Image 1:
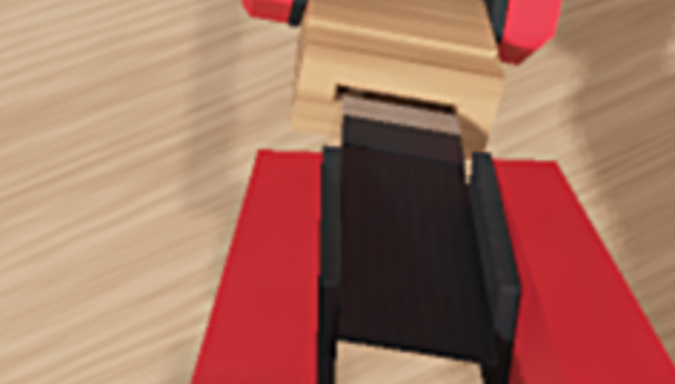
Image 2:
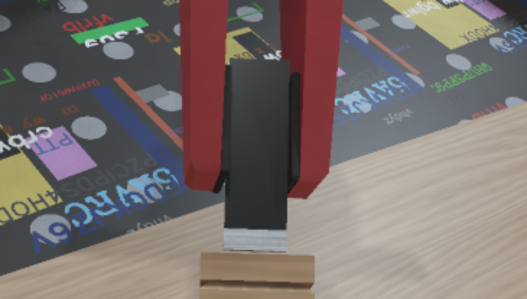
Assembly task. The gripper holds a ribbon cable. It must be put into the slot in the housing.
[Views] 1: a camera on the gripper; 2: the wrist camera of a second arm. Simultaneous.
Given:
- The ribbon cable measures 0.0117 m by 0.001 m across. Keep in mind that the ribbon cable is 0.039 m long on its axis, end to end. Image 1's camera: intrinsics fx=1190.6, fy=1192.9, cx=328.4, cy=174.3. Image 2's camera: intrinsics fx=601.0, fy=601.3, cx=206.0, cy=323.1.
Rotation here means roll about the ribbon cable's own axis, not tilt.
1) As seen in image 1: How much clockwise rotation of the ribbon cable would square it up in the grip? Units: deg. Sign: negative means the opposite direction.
-8
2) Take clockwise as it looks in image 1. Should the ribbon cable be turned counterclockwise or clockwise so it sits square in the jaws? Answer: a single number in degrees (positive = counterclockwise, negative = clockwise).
8
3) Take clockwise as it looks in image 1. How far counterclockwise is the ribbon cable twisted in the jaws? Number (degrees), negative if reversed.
-8
